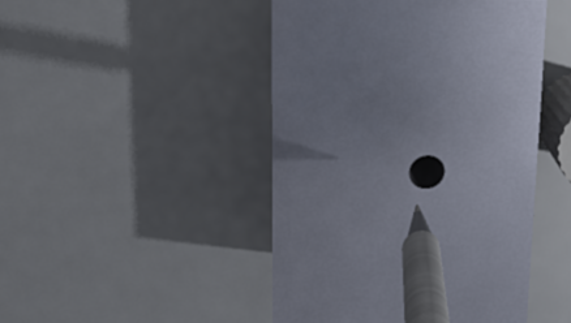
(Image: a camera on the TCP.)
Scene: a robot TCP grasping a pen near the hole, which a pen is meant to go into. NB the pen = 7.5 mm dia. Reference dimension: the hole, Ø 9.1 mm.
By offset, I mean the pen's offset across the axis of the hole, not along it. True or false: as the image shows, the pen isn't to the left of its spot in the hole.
False
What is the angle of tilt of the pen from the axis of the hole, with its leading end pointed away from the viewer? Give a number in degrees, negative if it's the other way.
-2
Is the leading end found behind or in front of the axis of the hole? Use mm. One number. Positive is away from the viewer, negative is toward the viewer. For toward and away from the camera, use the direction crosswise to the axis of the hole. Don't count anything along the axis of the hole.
-0.5
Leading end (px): (417, 205)
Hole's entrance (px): (427, 172)
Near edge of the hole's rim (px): (424, 155)
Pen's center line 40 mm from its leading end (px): (426, 317)
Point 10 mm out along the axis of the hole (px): (429, 188)
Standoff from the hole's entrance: 18.9 mm
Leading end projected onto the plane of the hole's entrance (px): (412, 173)
